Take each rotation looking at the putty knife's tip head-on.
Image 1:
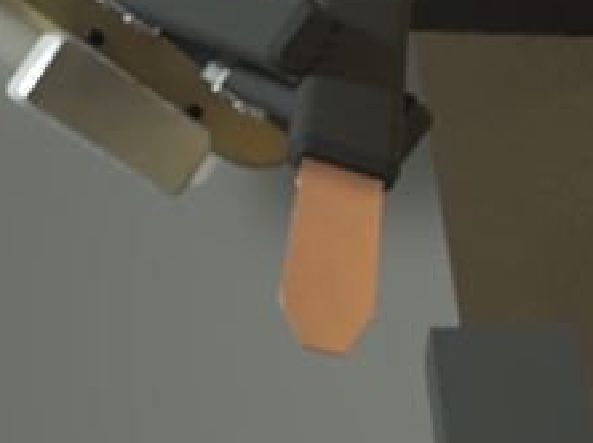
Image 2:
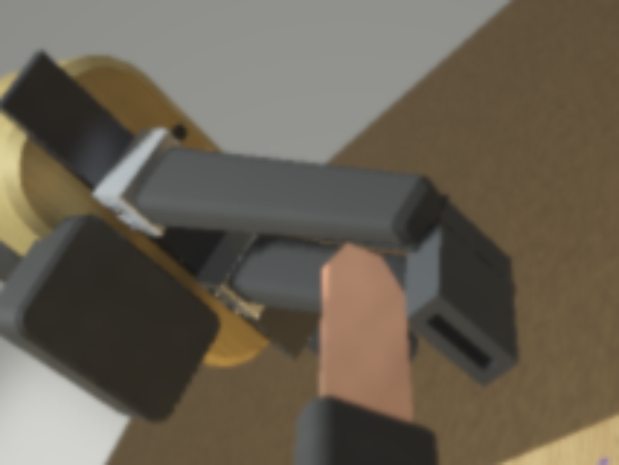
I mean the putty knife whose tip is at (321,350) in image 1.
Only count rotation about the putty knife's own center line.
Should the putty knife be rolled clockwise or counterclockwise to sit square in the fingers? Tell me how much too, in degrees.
clockwise, 28.2°
